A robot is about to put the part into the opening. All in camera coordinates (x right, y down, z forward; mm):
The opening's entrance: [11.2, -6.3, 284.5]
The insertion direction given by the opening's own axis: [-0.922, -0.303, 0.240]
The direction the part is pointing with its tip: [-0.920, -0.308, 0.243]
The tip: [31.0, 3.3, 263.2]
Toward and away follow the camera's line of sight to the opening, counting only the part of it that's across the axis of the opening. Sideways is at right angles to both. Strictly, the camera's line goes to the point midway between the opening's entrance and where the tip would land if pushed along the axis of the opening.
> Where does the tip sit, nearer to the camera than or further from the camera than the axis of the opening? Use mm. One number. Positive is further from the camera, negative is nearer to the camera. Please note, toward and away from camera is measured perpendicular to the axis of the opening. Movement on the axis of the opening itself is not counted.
-15.5
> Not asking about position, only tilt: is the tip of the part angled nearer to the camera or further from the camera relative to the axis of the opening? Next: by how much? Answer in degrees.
0°
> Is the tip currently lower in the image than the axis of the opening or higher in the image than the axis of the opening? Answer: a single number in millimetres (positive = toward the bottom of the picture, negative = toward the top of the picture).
2.5
